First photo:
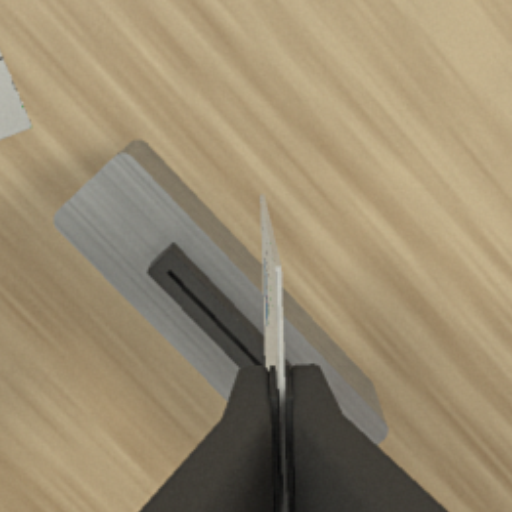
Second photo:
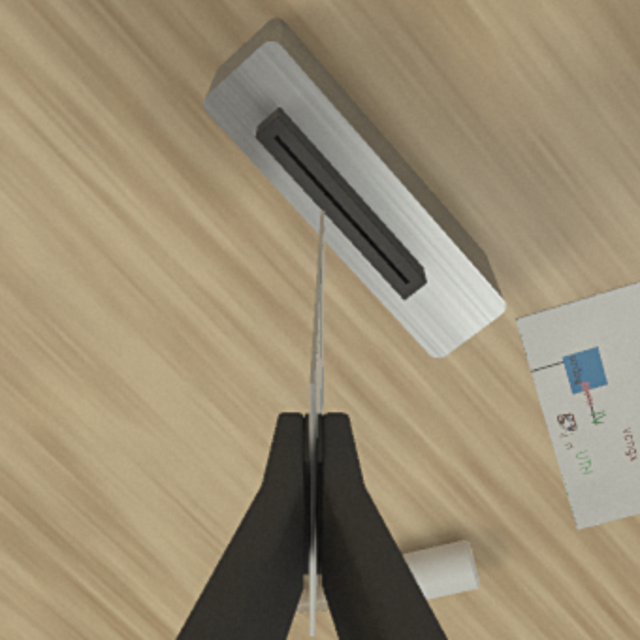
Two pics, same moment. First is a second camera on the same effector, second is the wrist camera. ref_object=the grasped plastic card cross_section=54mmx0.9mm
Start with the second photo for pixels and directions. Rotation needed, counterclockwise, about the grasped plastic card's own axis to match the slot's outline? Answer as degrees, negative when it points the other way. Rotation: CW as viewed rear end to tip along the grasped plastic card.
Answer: 41
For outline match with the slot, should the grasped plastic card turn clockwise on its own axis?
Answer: No
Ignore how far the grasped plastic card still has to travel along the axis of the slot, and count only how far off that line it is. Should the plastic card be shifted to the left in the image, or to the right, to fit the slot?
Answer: It should be shifted to the right.
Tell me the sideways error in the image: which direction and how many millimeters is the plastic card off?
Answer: Left, 6.2 mm
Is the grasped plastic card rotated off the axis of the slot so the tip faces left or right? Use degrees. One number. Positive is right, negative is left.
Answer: 1
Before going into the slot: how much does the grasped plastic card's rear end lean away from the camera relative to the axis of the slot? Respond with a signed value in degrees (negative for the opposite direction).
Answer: 1
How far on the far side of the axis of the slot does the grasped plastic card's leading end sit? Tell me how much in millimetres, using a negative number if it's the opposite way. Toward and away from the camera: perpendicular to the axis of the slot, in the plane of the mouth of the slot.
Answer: 15.7
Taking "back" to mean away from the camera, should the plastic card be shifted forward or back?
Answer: forward
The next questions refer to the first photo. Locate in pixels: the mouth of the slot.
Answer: [244, 349]
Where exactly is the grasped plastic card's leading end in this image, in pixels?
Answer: [266, 317]
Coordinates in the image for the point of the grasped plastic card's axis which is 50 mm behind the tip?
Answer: [274, 380]
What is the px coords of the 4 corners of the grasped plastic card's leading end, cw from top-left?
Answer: [260, 201], [264, 200], [271, 427], [267, 427]
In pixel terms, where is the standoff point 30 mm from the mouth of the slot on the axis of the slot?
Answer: [243, 385]
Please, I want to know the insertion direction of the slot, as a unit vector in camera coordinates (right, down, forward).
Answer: [-0.04, -0.27, 0.96]
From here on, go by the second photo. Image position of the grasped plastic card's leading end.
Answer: [322, 314]
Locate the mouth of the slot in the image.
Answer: [343, 211]
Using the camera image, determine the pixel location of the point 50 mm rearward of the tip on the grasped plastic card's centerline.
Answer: [317, 415]
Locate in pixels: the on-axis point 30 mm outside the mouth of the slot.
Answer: [345, 251]
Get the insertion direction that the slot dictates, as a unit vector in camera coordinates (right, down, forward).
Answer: [0.05, -0.42, 0.90]
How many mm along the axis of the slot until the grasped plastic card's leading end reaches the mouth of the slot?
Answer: 31.3 mm
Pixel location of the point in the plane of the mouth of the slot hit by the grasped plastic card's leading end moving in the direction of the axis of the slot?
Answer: [322, 267]
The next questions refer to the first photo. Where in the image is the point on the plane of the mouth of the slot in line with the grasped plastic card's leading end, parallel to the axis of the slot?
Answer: [264, 286]
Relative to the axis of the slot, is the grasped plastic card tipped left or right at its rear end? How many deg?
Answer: Right, 1°
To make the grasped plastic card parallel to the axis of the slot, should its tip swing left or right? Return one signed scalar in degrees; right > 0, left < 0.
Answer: 1
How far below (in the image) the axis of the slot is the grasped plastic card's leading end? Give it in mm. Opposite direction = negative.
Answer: -16.1
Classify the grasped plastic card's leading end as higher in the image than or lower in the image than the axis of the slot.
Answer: Higher
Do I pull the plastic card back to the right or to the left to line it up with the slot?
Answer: left
